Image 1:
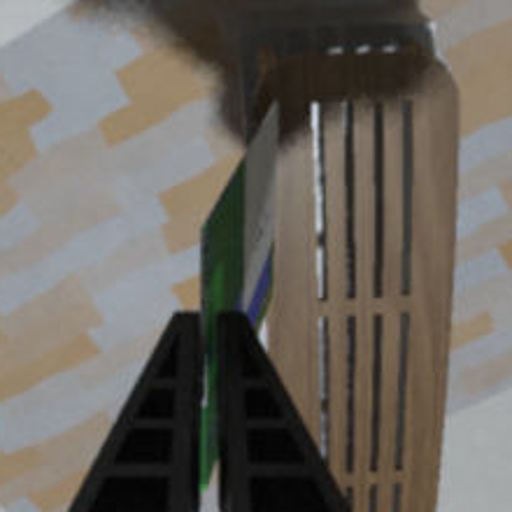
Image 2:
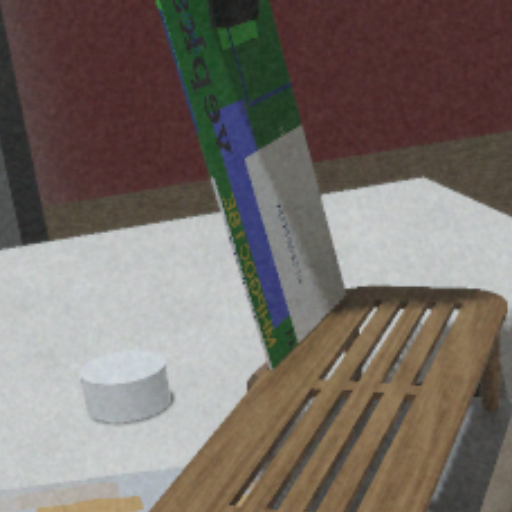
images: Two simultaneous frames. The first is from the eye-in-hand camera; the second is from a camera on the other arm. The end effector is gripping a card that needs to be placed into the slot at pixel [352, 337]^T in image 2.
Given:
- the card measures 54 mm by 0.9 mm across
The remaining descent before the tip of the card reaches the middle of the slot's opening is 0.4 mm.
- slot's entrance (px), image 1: [321, 206]
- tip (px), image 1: [274, 200]
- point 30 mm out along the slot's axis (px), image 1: [335, 252]
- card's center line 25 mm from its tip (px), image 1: [258, 238]
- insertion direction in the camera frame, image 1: [0.00, -0.52, 0.85]
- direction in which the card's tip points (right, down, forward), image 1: [0.21, -0.52, 0.83]
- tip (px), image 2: [311, 330]
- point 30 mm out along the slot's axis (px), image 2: [346, 222]
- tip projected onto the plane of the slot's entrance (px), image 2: [311, 331]
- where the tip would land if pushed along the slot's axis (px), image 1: [273, 200]
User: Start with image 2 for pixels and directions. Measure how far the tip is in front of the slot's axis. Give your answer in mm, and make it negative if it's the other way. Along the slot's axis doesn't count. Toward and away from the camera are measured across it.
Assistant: -6
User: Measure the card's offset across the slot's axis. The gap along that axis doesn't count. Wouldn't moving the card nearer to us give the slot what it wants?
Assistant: Yes
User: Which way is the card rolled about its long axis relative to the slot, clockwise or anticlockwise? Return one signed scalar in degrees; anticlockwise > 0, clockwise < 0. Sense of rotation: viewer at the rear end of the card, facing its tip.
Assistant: -4.5
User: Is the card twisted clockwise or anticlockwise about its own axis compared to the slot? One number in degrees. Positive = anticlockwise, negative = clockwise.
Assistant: -4.5
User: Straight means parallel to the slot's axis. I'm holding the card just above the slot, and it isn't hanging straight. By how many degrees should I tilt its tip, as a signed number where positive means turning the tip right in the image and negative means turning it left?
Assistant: -11.3°
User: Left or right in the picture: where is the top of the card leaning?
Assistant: Left
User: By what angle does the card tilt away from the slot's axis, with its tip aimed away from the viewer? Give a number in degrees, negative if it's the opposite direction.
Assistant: -4.1
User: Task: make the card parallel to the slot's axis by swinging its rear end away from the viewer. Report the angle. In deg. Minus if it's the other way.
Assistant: -4.1
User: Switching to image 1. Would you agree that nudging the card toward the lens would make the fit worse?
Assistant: Yes
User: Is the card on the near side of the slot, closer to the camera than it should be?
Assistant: Yes
